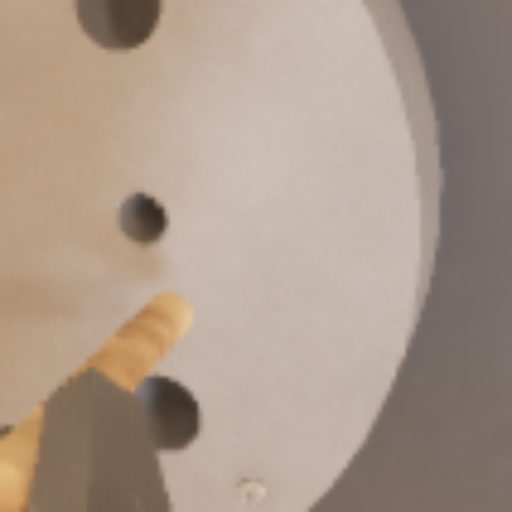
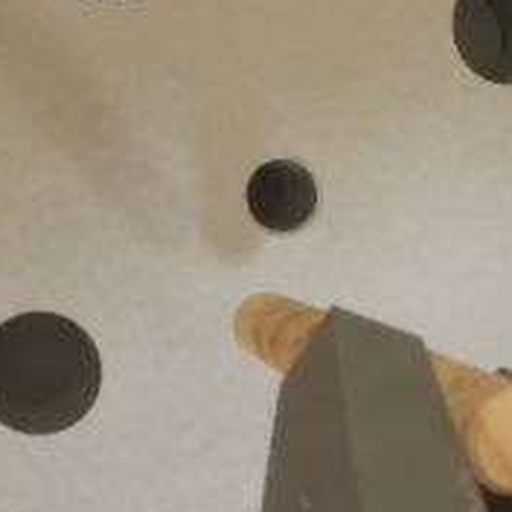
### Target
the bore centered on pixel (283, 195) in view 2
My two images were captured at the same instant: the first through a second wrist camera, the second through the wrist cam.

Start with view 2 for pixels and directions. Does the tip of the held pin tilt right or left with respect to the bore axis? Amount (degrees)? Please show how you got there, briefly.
Tip at (265, 324)
50 mm back along its center line: (473, 420)
If it were straight, that would be at (449, 412)
The difference has a component of 25.1 px right
At about 14.71 px/mm, that's 25.1 / 14.71 = 1.7 mm
Its back end leans asin(1.7 / 50) = 2° that way, so its tip points left
Final answer: 2° left
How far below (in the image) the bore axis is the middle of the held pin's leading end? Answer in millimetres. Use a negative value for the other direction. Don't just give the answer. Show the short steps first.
Tip at (265, 324), bore at (283, 195)
Gap along the axis ≈ 10.9 mm
Pushed straight in, it lands at (240, 312)
Its miss has a component of 116.9 px down in the image
Scale that way ≈ 9.48 px/mm
Offset = 116.9 / 9.48 = 12.3 mm
Final answer: +12.3
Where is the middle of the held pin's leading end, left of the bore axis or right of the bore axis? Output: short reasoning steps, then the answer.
Tip at (265, 324), bore at (283, 195)
Gap along the axis ≈ 10.9 mm
Pushed straight in, it lands at (240, 312)
Its miss has a component of 42.1 px left
Scale that way ≈ 9.33 px/mm
Offset = 42.1 / 9.33 = 4.5 mm
Final answer: Left
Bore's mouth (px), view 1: (140, 219)
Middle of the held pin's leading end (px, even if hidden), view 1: (170, 313)
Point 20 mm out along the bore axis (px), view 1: (89, 257)
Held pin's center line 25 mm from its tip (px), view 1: (110, 375)
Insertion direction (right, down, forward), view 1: [0.41, -0.30, 0.86]
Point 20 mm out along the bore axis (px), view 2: (336, 200)
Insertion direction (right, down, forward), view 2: [-0.20, 0.07, 0.98]
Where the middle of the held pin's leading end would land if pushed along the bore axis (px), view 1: (194, 289)
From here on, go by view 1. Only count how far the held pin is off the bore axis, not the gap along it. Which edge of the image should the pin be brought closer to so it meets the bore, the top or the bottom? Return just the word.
top
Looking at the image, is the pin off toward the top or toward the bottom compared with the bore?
It's off toward the bottom of the image.
